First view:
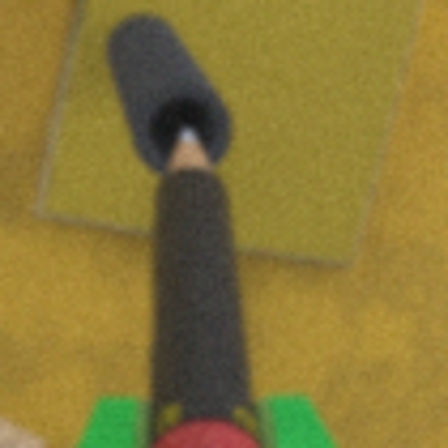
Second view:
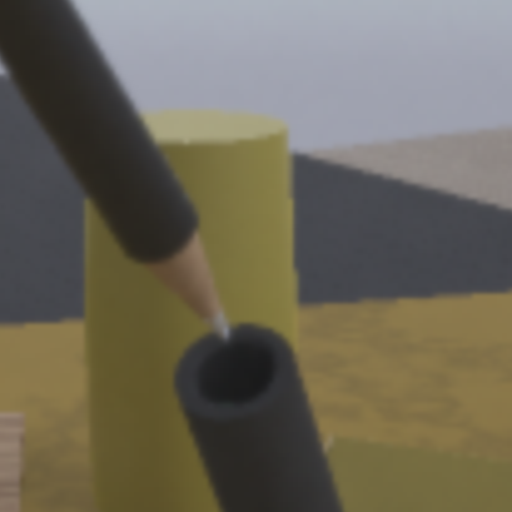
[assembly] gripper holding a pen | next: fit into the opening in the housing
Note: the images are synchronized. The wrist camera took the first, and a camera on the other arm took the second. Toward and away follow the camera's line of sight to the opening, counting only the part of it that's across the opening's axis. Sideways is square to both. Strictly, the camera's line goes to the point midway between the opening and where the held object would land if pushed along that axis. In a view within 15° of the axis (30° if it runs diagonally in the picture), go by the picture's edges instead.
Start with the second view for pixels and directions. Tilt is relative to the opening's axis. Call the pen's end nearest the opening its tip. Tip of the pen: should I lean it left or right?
Left.
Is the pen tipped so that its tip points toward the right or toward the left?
Its tip points toward the right.
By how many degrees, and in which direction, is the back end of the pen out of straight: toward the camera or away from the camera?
5°, toward the camera
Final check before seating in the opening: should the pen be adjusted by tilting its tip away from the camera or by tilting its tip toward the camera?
It should be adjusted by tilting its tip 5° toward the camera.
